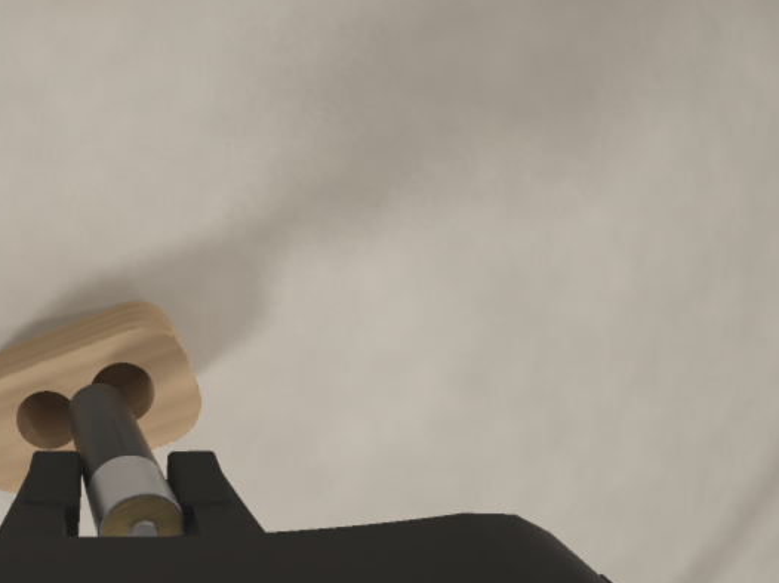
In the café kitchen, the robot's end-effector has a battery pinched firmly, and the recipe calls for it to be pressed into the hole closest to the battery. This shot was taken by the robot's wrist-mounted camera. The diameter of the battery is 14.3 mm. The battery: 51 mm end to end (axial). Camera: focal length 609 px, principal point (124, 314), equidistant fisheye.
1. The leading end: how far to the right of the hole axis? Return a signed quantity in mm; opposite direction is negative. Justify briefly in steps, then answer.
Leading end at (97, 411), hole at (122, 393)
Gap along the axis ≈ 10.1 mm
Pushed straight in, it lands at (97, 396)
Its miss has a component of 24.5 px to the left
Scale that way ≈ 4.03 px/mm
Offset = 24.5 / 4.03 = 6.1 mm
So: -6.1

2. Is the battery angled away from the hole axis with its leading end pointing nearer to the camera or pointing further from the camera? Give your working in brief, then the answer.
If it were straight, the battery would be seen about 22° from end-on
It's seen about 24° from end-on
Its rear end leans 24 - 22 = 2° further from the camera, so its leading end points nearer to the camera
So: Nearer

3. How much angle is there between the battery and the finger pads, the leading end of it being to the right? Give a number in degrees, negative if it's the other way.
-8

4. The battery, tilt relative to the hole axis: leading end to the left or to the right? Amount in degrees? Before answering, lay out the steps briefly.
Leading end at (97, 411)
50 mm back along its center line: (142, 531)
If it were straight, that would be at (95, 526)
The difference has a component of 46.0 px to the right
At about 6.32 px/mm, that's 46.0 / 6.32 = 7.3 mm
Its rear end leans asin(7.3 / 50) = 8° that way, so its leading end points to the left
So: 8° left

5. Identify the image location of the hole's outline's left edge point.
(89, 394)

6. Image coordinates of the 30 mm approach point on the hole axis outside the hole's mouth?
(127, 443)

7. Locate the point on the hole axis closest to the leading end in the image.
(123, 408)
